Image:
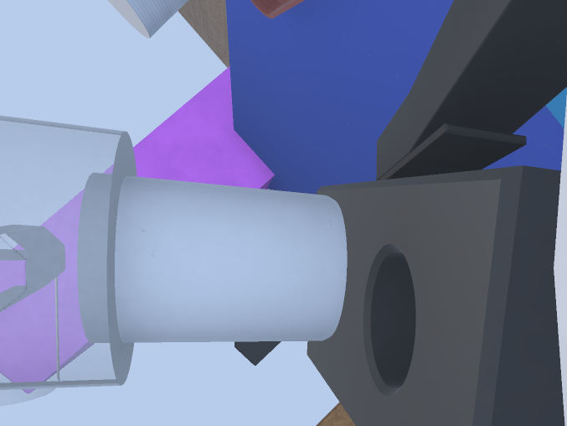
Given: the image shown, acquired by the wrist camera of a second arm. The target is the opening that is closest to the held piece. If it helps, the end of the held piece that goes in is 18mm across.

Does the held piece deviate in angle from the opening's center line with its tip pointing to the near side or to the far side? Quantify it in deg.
0 deg
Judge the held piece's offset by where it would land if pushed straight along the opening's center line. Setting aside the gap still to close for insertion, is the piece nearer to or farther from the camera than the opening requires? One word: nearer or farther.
nearer
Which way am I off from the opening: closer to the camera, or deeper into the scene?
Closer to the camera.
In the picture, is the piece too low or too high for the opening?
It's too high in the picture.
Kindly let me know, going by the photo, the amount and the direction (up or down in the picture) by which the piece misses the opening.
Up, 6.4 mm
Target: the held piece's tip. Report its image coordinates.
(328, 269)
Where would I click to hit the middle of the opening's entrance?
(385, 319)
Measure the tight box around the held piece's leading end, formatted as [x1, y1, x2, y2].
[313, 200, 346, 336]
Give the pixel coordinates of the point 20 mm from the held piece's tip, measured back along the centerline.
(150, 261)
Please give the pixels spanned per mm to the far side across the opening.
2.5
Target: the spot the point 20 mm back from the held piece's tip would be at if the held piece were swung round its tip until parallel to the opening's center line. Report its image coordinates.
(150, 260)
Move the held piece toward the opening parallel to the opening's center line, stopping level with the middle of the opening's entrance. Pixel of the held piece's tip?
(396, 272)
